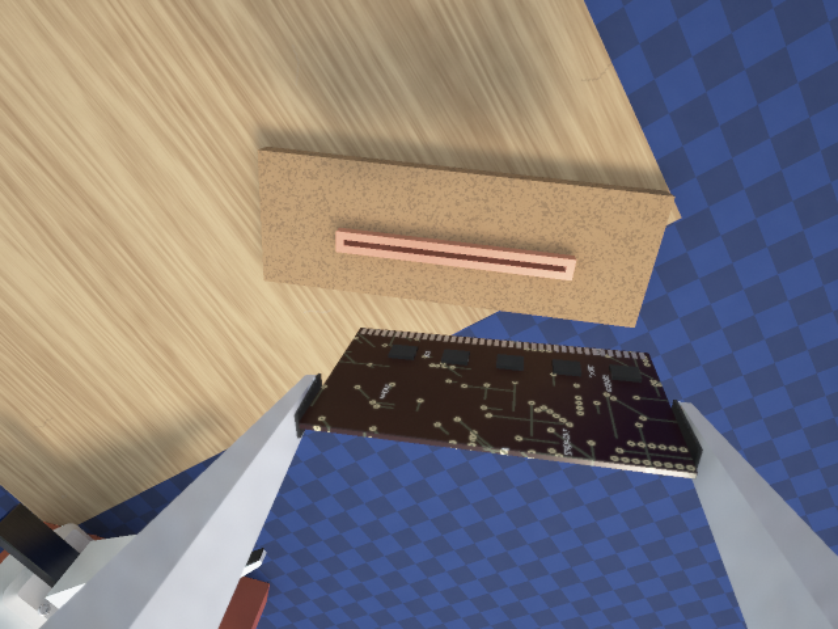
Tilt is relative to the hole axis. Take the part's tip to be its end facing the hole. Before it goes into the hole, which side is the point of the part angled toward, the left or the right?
It's angled toward the right.
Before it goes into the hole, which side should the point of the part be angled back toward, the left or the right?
It should be angled back toward the left.
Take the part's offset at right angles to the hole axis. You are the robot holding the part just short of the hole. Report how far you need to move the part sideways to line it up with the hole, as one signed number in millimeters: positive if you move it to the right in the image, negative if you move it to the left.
-15 mm
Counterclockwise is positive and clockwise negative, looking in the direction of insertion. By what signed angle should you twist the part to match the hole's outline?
-5°
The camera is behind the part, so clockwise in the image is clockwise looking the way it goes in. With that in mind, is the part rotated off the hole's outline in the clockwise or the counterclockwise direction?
It's rotated off in the counterclockwise direction.
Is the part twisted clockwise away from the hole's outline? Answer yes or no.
No
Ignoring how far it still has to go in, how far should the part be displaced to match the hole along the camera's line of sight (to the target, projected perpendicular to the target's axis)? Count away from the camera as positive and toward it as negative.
-8 mm
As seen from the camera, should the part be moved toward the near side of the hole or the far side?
near
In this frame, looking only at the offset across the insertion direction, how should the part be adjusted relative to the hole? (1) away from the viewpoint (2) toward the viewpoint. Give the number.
2
